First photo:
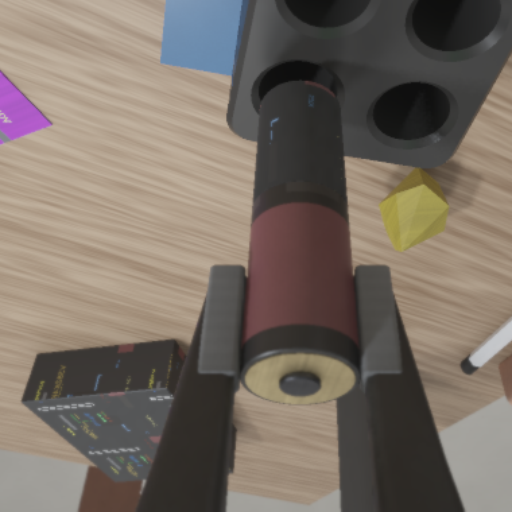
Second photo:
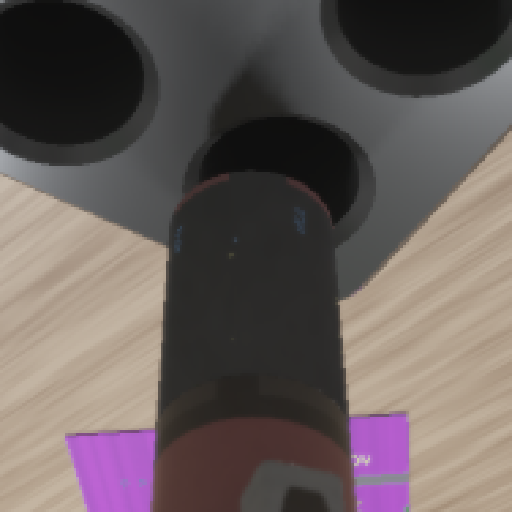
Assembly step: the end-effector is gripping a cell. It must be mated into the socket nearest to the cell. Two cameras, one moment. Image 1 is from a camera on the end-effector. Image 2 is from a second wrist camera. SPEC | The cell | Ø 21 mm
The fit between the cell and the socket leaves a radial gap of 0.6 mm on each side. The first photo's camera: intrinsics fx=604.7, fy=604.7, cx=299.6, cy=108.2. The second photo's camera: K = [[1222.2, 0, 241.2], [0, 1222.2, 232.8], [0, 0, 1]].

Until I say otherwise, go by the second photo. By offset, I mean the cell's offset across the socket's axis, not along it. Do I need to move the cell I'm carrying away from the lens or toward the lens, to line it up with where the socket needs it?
I need to move it away from the lens.

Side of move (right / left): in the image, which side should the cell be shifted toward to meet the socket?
Right
